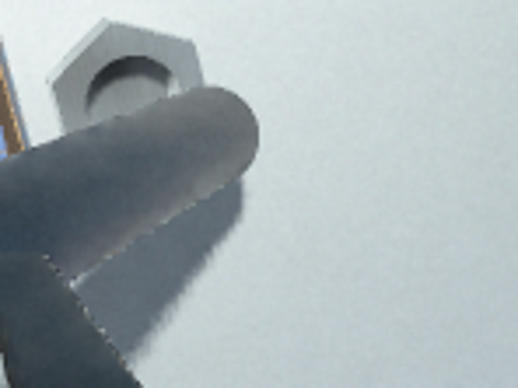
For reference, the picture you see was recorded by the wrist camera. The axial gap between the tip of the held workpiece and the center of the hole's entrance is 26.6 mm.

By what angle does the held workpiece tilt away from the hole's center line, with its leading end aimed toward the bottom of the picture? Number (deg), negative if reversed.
1.6
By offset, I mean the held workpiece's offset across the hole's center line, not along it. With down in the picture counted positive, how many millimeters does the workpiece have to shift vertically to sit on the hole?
-1 mm
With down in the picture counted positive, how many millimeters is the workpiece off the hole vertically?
1 mm
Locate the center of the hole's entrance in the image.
(133, 103)
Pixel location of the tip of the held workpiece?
(208, 135)
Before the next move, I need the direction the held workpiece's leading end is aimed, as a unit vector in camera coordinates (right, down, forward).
[0.43, -0.11, 0.90]
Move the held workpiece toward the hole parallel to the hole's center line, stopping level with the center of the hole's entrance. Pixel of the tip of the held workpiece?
(171, 109)
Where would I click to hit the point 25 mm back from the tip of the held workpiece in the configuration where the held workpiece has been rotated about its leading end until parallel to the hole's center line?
(251, 166)
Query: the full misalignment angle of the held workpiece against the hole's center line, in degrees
25.8
